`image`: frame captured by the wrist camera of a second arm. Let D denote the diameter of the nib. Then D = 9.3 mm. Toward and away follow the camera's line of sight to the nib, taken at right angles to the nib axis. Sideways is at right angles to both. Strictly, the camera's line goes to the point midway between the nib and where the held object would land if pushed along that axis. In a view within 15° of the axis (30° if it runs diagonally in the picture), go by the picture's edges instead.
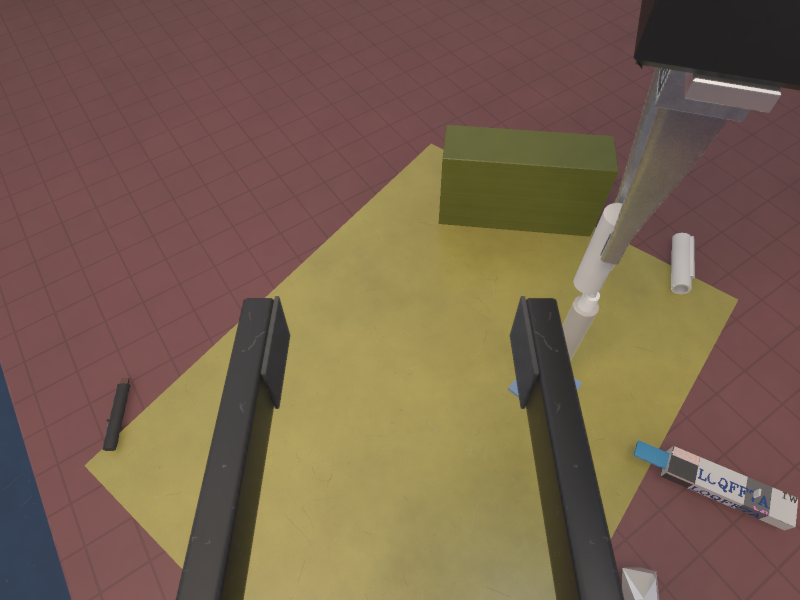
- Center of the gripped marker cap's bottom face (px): (587, 283)
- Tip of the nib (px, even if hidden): (595, 287)
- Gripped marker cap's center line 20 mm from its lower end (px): (598, 260)
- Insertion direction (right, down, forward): [0.02, 0.54, 0.84]
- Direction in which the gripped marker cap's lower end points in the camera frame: [0.02, 0.54, 0.84]
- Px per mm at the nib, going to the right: 2.0

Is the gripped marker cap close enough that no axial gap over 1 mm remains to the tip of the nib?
Yes
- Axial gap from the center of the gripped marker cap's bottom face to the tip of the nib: 0.6 mm
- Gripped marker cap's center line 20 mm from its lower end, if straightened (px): (598, 260)
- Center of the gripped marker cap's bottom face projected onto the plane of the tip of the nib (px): (587, 284)

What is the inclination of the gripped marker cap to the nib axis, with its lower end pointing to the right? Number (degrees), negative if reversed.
0
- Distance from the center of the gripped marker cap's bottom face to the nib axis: 4.6 mm
